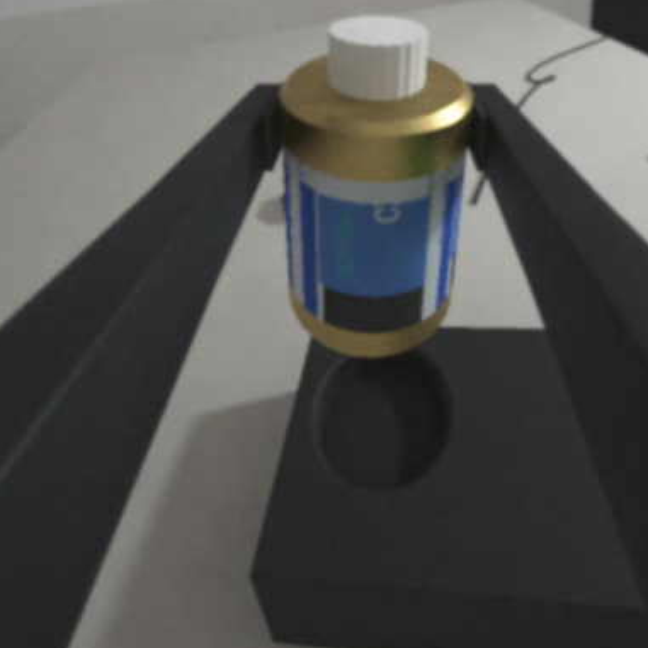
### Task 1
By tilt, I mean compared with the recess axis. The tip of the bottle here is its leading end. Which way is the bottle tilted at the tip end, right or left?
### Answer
Left
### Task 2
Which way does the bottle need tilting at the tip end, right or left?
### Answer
Right
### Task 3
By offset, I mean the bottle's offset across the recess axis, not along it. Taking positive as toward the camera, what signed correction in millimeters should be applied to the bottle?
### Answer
-11.8 mm
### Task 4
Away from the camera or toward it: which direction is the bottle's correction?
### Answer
Away from the camera.
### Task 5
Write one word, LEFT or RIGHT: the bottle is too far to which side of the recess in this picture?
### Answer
RIGHT
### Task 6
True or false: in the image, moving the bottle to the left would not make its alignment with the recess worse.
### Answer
True
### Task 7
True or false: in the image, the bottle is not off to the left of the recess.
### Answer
True
